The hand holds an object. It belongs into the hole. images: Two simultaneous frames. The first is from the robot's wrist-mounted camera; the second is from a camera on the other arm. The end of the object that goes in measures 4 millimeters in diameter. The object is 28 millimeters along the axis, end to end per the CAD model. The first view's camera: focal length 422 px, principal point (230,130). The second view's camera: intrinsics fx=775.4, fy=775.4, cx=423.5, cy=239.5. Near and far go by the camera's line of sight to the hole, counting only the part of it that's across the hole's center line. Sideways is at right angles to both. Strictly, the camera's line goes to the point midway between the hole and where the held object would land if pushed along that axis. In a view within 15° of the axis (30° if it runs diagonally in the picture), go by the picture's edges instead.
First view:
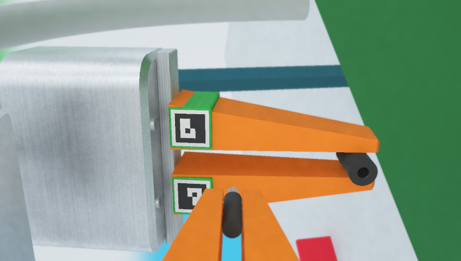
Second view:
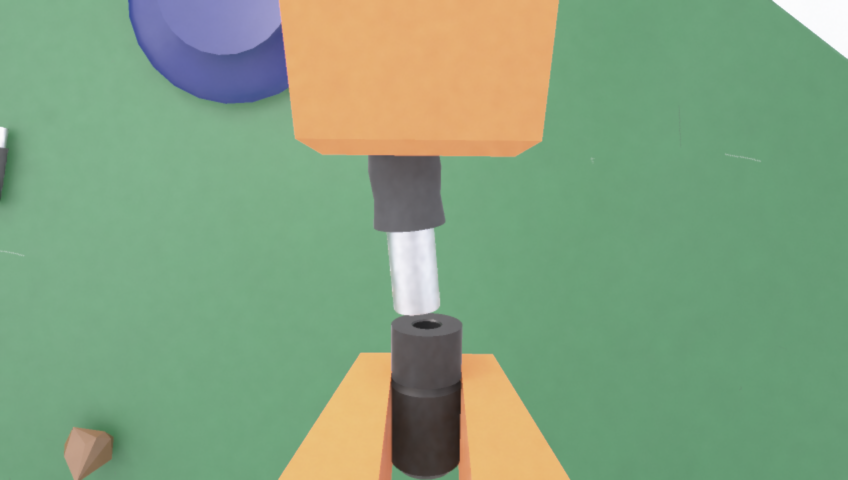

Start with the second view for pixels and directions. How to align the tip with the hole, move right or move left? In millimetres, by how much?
right, 1.1 mm

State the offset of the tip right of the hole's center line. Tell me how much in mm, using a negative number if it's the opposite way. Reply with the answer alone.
-1.1
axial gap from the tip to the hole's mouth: 18.7 mm
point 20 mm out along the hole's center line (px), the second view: (427,195)
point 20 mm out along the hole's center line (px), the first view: (380,196)
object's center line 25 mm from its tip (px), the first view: (232,224)
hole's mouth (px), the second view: (426,324)
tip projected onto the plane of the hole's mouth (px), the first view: (233,170)

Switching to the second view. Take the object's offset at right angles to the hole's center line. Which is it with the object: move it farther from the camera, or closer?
Move it farther from the camera, 49.9 mm.
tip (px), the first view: (232,192)
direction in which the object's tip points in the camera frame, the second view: [0.08, 0.97, 0.22]
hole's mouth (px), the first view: (363,172)
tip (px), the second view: (417,308)
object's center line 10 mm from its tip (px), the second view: (406,193)
